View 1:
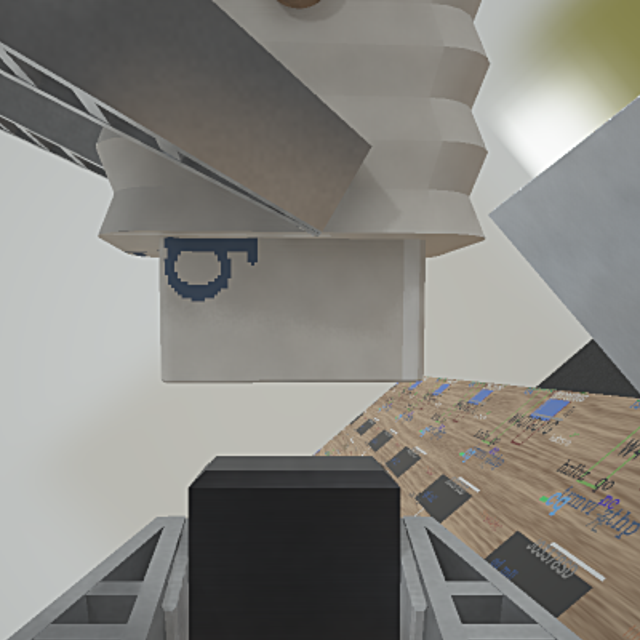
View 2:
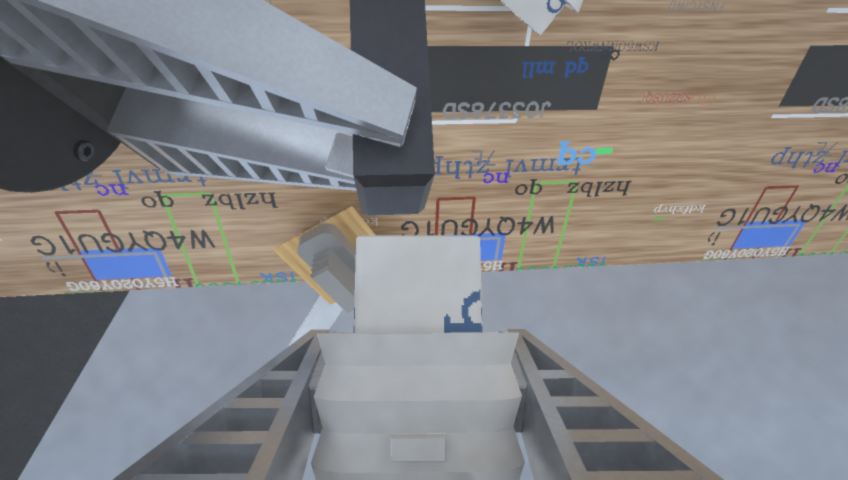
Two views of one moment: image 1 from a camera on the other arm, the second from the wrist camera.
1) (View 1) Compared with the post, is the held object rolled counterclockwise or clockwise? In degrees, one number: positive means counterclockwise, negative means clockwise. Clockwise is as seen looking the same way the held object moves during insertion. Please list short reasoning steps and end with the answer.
Across its leading end, its midline runs from (169, 376) to (405, 375)
Matched to the post, that would run from (170, 375) to (407, 375)
So it's rolled about 4° counterclockwise
Final answer: 4

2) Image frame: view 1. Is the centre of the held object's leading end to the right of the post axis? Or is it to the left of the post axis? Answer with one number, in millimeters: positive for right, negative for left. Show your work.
Leading end at (288, 375), post at (294, 462)
Gap along the axis ≈ 10.7 mm
Pushed straight on, it lands at (288, 457)
Its miss has a component of 5.4 px left
Scale that way ≈ 7.83 px/mm
Offset = 5.4 / 7.83 = 0.7 mm
Final answer: -0.7

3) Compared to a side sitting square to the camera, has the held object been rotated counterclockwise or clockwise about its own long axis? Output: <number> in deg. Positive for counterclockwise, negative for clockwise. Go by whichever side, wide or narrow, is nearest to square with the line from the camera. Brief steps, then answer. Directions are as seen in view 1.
Across its leading end, its midline runs from (169, 376) to (405, 375)
Square to the camera, that would run from (170, 375) to (407, 375)
So it's rolled about 3° counterclockwise
Final answer: 3

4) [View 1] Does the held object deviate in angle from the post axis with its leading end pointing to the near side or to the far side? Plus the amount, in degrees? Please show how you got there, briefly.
If it were straight, the held object would be seen about 88° from end-on
It's seen about 86° from end-on
Its back end leans 88 - 86 = 2° to the near side, so its leading end points to the far side
Final answer: 2 degrees to the far side

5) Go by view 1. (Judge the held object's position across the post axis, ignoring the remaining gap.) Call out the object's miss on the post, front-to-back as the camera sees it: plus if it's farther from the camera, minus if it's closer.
+4.6 mm

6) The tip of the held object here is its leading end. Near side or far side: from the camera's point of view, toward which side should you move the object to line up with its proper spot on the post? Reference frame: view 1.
Near side
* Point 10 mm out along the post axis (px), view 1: (294, 382)
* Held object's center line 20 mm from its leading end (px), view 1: (289, 219)
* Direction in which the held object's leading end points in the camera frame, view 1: [0.00, 1.00, 0.09]
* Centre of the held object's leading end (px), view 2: (418, 250)
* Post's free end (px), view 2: (393, 202)
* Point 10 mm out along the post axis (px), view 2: (395, 248)
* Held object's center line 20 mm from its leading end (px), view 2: (418, 351)
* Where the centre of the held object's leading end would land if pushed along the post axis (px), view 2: (415, 200)

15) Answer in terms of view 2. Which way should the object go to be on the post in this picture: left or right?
left

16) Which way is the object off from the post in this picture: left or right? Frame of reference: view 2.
right
